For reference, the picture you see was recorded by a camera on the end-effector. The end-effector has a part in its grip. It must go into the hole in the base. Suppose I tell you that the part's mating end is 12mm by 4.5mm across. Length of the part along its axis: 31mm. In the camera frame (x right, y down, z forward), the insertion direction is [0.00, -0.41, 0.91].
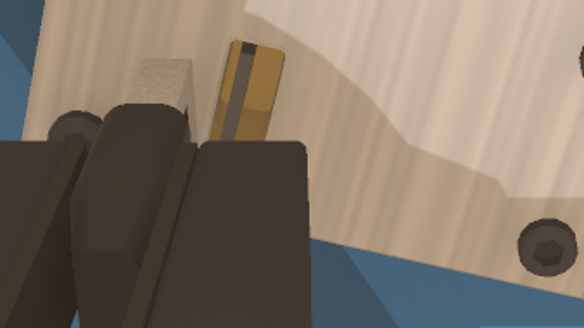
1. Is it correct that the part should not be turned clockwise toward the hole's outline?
No

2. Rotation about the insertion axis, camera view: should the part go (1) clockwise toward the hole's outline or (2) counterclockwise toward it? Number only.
1

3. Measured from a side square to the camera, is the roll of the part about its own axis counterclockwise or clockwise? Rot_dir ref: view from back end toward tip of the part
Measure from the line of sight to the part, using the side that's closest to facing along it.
Counterclockwise
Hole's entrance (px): (245, 104)
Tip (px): (172, 116)
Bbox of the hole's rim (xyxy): [204, 38, 287, 168]
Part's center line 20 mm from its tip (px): (135, 228)
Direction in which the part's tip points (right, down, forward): [-0.01, -0.41, 0.91]
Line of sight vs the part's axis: 28°
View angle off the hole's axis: 27°
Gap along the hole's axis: 3.3 mm
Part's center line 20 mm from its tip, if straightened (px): (133, 228)
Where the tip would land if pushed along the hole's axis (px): (177, 101)
